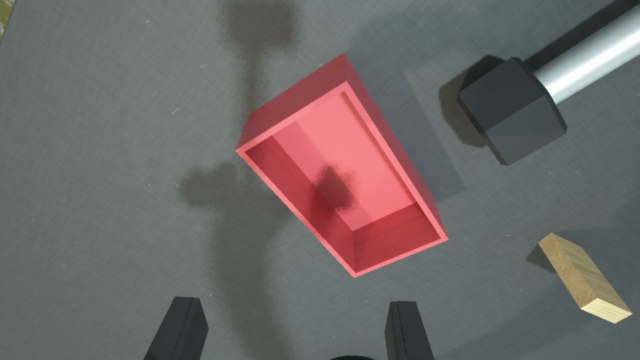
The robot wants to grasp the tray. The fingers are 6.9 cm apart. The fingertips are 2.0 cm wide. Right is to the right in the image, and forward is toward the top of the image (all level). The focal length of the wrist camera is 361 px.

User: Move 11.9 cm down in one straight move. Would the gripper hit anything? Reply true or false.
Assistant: true

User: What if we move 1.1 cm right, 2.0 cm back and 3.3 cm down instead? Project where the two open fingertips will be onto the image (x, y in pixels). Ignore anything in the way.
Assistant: (252, 277) and (395, 280)

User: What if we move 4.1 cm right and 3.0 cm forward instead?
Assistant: (310, 261) and (521, 265)

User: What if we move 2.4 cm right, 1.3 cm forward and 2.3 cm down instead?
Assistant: (272, 245) and (441, 248)

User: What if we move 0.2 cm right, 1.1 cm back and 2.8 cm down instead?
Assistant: (231, 272) and (381, 274)
